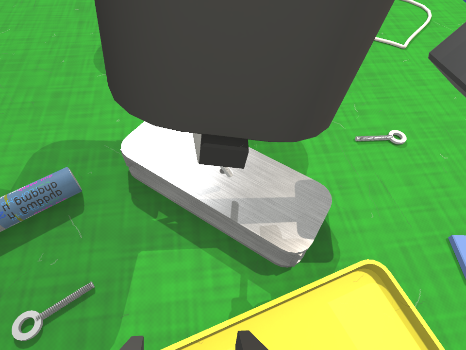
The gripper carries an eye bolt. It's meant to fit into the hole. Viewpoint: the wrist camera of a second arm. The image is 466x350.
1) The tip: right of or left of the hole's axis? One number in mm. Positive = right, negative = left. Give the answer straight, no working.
+4.3
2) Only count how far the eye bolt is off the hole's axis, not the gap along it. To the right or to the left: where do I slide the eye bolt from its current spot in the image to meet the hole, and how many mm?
To the left, 4.3 mm
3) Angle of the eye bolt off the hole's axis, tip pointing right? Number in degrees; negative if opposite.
+20
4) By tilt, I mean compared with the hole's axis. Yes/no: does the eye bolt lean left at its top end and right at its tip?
yes
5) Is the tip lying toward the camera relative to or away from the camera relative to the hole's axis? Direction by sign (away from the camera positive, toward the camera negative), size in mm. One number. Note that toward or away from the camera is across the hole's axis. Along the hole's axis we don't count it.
-11.0
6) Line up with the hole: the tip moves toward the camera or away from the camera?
Away
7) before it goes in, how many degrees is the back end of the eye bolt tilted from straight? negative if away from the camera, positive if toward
+9°
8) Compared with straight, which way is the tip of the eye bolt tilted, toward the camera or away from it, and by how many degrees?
Away from the camera, 9°
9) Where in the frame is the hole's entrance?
(223, 170)
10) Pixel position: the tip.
(230, 174)
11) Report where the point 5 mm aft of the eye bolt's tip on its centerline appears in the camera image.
(227, 170)
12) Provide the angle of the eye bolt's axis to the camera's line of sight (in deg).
32
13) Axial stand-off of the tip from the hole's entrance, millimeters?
12.0 mm
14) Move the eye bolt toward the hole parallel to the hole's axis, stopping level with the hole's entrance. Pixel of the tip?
(229, 185)
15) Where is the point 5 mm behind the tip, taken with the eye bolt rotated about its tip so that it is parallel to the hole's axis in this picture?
(230, 169)
